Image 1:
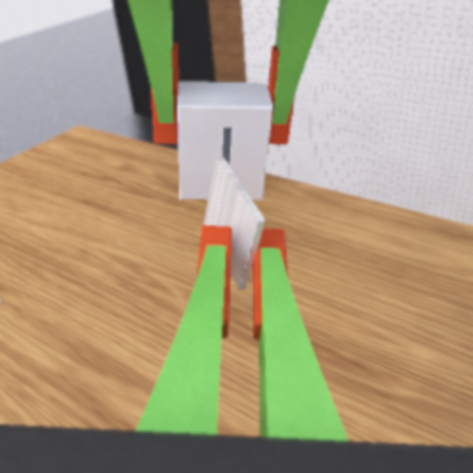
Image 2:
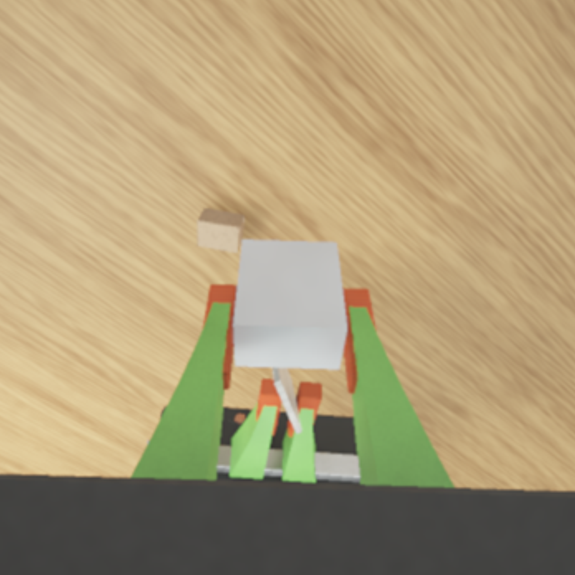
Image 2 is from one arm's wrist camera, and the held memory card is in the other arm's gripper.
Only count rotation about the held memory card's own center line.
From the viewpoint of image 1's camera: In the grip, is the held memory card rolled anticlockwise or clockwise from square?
clockwise
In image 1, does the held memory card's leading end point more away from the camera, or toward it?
away
